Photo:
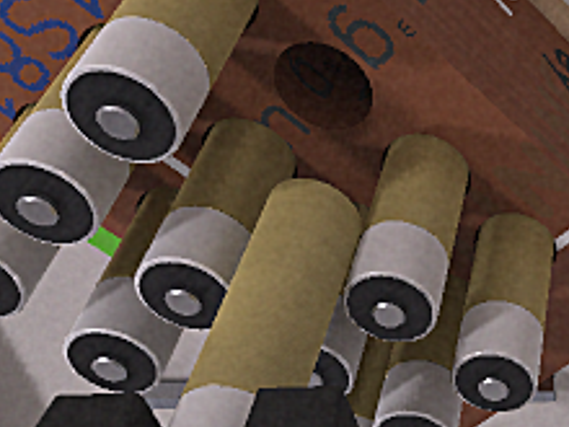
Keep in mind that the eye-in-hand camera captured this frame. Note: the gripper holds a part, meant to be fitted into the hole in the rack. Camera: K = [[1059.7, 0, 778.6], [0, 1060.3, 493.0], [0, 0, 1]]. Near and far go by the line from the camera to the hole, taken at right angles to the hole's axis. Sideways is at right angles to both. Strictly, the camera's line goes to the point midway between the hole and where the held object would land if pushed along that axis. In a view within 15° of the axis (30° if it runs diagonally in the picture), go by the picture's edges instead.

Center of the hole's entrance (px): (323, 87)
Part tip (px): (315, 213)
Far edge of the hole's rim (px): (310, 123)
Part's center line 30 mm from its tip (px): (246, 393)
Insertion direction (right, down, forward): [-0.07, -0.76, 0.65]
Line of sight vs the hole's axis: 33°
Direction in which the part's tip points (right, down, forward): [-0.04, -0.78, 0.63]
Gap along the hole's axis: 16 mm
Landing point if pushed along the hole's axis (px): (342, 142)
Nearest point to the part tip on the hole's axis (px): (294, 157)
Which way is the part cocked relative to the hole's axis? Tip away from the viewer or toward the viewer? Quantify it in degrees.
Toward, 2°
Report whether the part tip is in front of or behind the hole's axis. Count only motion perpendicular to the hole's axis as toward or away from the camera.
Behind
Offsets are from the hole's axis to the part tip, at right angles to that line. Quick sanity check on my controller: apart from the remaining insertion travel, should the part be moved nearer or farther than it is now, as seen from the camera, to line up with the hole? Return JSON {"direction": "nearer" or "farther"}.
{"direction": "nearer"}
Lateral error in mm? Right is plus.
4 mm
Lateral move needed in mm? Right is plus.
-4 mm
